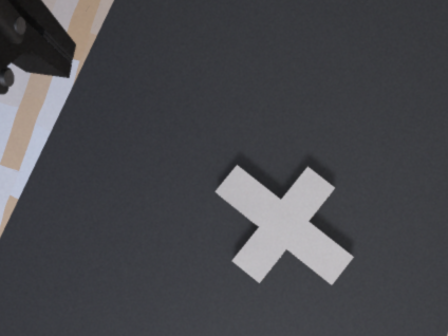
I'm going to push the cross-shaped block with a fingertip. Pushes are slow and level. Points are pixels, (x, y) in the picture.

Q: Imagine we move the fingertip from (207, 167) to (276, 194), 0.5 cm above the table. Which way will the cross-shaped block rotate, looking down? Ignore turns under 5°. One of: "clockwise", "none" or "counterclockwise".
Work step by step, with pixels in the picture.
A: In the picture, it goes mostly right.
The center of mass is at (283, 224).
The push's line passes above the center of mass.
Pushing right, above the center of mass, turns it clockwise.
Answer: clockwise
